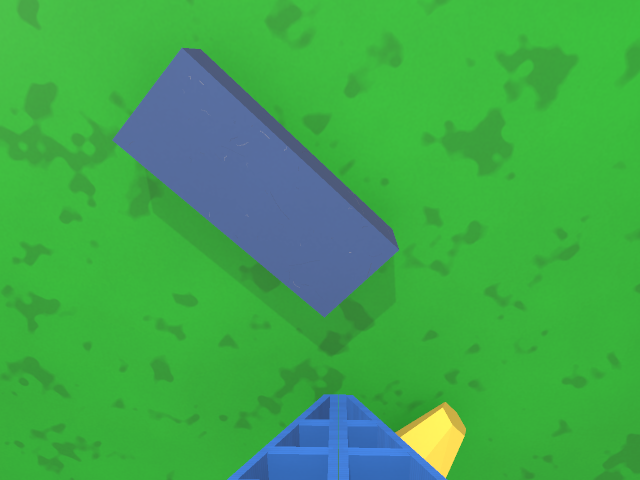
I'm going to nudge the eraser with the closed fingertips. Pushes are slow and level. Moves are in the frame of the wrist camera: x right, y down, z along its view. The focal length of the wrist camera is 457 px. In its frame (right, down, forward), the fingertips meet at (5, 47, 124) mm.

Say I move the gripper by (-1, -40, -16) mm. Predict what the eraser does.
It slides, and turns counterclockwise by about 10° (seen from above).
